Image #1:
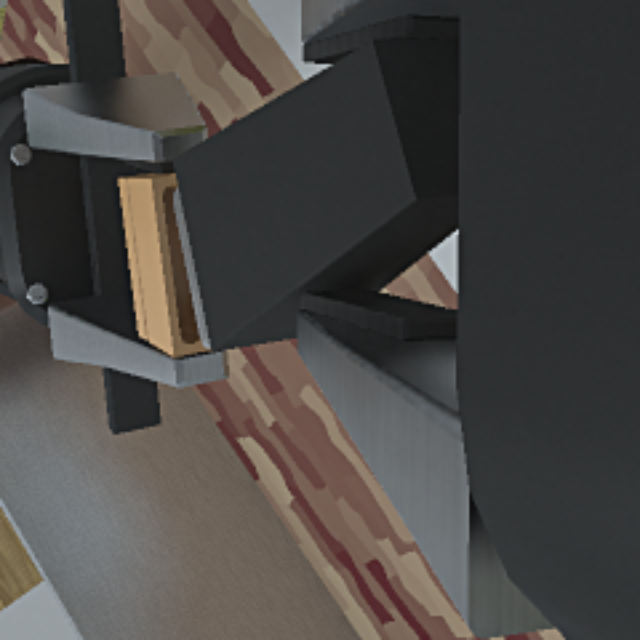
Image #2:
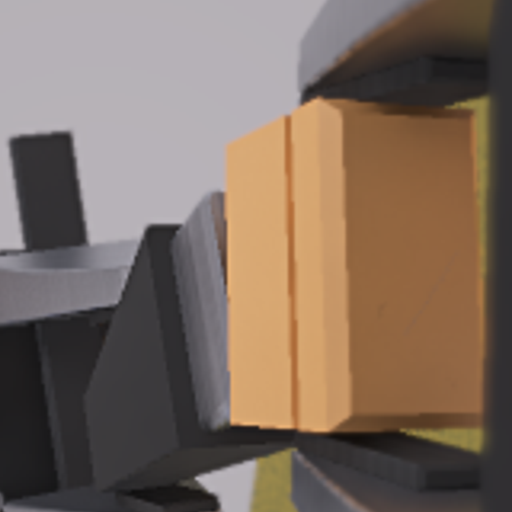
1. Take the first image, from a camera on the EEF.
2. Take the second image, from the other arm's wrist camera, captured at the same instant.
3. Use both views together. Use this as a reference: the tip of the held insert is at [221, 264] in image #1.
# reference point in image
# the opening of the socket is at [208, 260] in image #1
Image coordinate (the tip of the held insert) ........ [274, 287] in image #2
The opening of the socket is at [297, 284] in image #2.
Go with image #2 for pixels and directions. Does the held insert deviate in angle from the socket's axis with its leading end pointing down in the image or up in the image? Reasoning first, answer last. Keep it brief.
Leading end at [274, 287]
50 mm back along its center line: [152, 409]
If it were straight, that would be at [141, 312]
The difference has a component of 97.2 px down in the image
At about 6.28 px/mm, that's 97.2 / 6.28 = 15.5 mm
Its rear end leans asin(15.5 / 50) = 18° that way, so its leading end points up in the image
Answer: Up

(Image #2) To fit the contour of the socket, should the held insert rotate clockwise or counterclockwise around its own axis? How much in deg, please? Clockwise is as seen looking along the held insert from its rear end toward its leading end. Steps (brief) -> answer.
Across its leading end, its midline runs from [255, 193] to [295, 389]
Matched to the socket, that would run from [258, 193] to [291, 389]
So it's rolled about 2° clockwise
Answer: 2° counterclockwise

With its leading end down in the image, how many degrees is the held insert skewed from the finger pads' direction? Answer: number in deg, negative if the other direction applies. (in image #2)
-18

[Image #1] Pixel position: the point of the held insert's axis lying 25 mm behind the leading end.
[276, 226]

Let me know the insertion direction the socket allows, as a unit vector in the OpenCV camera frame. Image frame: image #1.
[-0.27, 0.00, 0.96]

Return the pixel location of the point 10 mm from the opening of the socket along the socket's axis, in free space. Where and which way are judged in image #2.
[260, 290]

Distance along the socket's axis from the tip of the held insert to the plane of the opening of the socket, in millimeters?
6.1 mm

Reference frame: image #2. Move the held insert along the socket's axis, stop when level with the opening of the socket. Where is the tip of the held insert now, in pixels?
[297, 283]

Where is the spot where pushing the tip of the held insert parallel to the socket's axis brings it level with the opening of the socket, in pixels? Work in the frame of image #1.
[209, 260]

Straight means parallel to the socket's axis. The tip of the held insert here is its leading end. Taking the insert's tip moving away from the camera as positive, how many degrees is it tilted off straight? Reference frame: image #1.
6°

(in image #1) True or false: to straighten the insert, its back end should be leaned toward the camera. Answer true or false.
false
